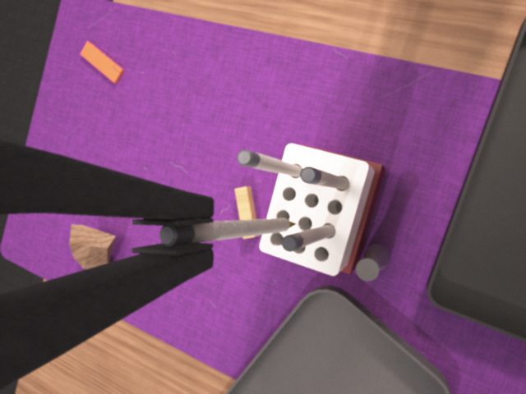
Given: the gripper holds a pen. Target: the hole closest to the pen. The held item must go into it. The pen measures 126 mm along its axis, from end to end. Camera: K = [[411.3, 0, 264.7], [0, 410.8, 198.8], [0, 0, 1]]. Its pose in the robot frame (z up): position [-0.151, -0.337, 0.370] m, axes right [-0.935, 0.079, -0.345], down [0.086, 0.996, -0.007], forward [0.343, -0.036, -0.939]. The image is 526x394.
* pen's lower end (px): (295, 223)
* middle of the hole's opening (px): (305, 223)
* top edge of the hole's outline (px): (305, 216)
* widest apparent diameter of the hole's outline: 15 px
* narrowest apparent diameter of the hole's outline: 14 px
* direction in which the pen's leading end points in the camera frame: [0.45, 0.02, 0.89]

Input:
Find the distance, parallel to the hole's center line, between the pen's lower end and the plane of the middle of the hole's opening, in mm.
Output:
Unclear when looking along the axis: roughly 16 to 46 mm. A side view would help.
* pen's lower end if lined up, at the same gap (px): (293, 225)
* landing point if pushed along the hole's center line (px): (307, 221)

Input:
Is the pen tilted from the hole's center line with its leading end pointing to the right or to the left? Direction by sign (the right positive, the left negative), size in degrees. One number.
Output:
6

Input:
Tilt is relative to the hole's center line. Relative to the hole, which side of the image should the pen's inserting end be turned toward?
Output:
Left

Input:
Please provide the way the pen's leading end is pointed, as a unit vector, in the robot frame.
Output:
[-0.11, 0.02, -0.99]

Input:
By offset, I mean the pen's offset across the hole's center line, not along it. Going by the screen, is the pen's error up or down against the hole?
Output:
The error is up on the screen.

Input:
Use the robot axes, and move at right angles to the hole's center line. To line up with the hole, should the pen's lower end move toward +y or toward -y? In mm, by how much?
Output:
+y, 1 mm

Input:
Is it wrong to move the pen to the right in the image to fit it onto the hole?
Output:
Yes

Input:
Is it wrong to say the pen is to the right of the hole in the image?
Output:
No

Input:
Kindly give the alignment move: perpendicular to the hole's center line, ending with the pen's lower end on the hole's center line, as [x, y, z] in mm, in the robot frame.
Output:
[1.6, 1.2, 0.0]
